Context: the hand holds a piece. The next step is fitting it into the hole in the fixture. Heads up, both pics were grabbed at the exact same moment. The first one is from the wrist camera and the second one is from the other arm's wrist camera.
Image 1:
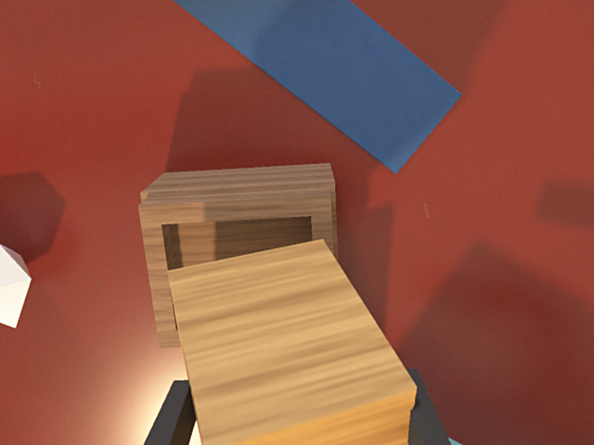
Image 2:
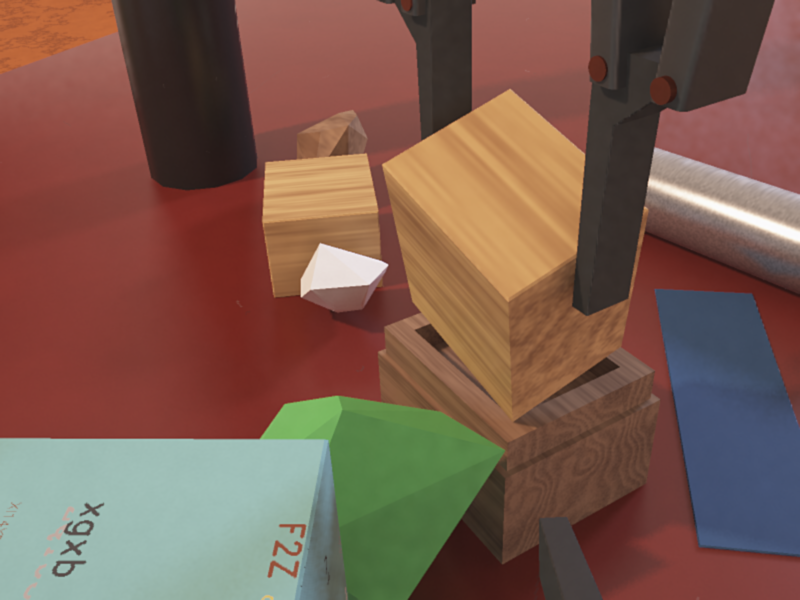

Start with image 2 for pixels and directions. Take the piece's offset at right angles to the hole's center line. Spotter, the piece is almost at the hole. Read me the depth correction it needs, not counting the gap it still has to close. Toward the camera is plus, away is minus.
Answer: -5.7 mm
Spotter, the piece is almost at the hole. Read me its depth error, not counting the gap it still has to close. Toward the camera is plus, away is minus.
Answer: +5.7 mm
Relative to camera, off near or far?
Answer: Near
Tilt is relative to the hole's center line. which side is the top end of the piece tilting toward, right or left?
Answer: left
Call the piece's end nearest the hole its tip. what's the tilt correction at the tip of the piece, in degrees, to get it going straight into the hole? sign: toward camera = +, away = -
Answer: +25°
